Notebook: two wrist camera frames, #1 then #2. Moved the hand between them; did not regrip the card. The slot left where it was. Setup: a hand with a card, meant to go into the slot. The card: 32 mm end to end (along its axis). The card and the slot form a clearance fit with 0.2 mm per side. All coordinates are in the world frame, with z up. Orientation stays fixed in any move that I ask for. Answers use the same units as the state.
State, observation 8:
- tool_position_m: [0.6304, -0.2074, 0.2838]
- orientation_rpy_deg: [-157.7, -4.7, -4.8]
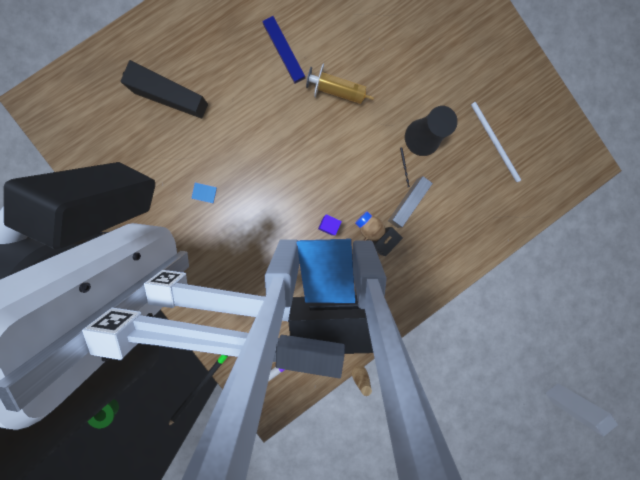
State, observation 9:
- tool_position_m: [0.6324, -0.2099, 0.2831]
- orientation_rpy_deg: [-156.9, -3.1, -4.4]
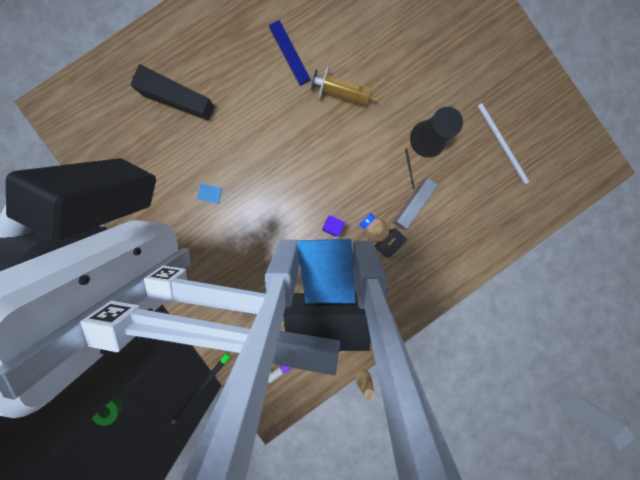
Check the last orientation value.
[-156.9, -3.1, -4.4]

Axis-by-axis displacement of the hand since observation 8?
[0.0020, -0.0025, -0.0007]

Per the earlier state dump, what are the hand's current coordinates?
[0.6324, -0.2099, 0.2831]
